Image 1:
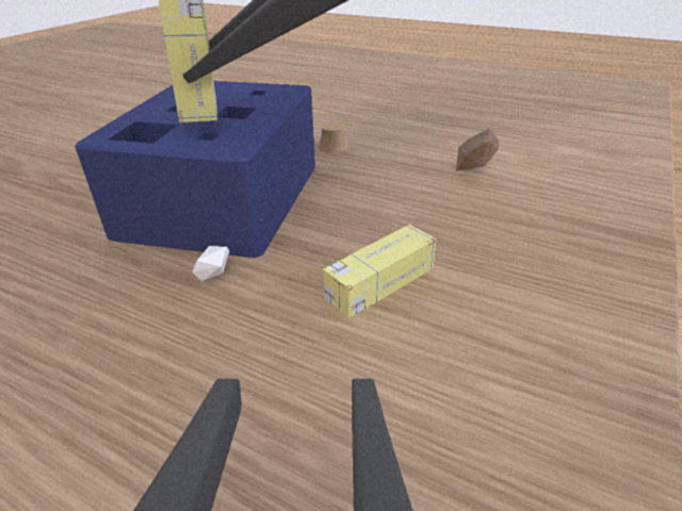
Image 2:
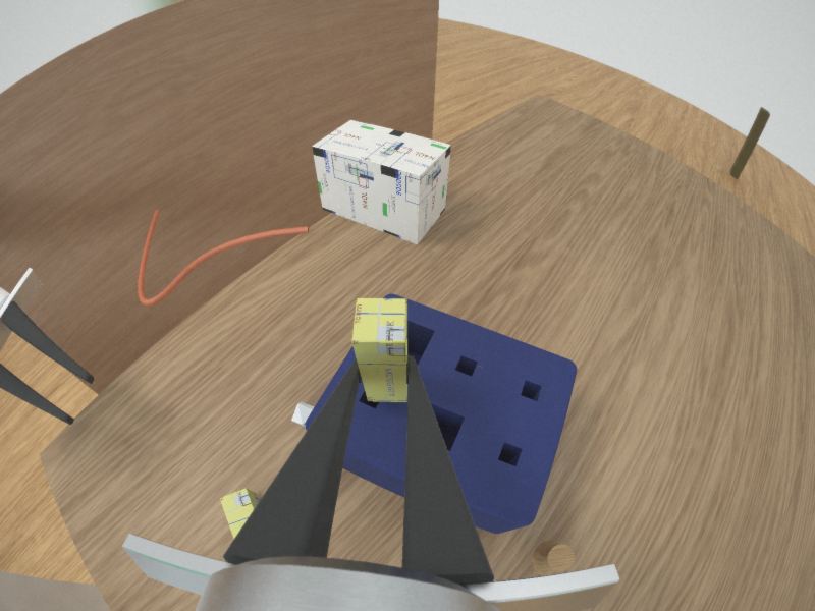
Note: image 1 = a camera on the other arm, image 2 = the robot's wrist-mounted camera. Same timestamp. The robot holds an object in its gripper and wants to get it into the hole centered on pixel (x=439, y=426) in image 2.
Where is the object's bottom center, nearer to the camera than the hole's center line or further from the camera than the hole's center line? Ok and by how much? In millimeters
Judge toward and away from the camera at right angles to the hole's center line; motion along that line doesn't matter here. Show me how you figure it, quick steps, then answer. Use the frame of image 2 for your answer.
Image 2: bottom at [388, 384], hole at [439, 426]
Image 1: bottom at [199, 115], hole at [235, 112]
Let g be the gap along the axis, d the offset away from image 2's camera, and s the offset to the right in image 2
s ≈ -29.4 mm
In image 2 it looks 15.1 mm out along the axis: 0.34 g + 0.92 d + 0.19 s = 15.1
In image 1 it looks 0.2 mm out along the axis: 0.95 g + 0.02 d + 0.32 s = 0.2
Solving: g = 9.7 mm, d = 18.9 mm
Final answer: 18.9 mm further
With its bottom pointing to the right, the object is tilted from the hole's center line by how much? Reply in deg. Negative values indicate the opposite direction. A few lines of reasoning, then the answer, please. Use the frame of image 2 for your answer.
Bottom at [388, 384]
50 mm back along its center line: [382, 338]
If it were straight, that would be at [384, 335]
The difference has a component of 1.6 px to the left
At about 2.31 px/mm, that's 1.6 / 2.31 = 0.7 mm
Its back end leans asin(0.7 / 50) = 1° that way, so its bottom points to the right
Final answer: 1
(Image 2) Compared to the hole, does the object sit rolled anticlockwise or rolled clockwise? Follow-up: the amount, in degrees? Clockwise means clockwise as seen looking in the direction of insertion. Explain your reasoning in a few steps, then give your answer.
Across its bottom, its midline runs from [370, 384] to [406, 384]
Matched to the hole, that would run from [372, 377] to [404, 391]
So it's rolled about 24° anticlockwise
Final answer: 24° anticlockwise
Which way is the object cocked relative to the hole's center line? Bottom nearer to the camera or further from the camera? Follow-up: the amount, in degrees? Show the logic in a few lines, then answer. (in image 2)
Bottom at [388, 384]
50 mm back along its center line: [382, 338]
If it were straight, that would be at [384, 335]
The difference has a component of 3.8 px nearer to the camera
At about 1.96 px/mm, that's 3.8 / 1.96 = 1.9 mm
Its back end leans asin(1.9 / 50) = 2° that way, so its bottom points further from the camera
Final answer: 2° further
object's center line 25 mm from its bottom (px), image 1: [192, 71]
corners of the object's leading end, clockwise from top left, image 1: [182, 110], [216, 108], [216, 120], [180, 122]
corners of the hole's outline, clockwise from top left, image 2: [429, 402], [464, 417], [450, 451], [413, 435]
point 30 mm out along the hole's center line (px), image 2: [444, 406]
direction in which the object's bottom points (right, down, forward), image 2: [0.01, 0.57, 0.82]
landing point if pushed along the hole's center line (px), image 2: [388, 391]
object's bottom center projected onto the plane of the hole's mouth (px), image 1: [201, 131]
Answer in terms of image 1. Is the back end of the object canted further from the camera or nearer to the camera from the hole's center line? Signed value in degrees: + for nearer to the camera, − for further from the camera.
1
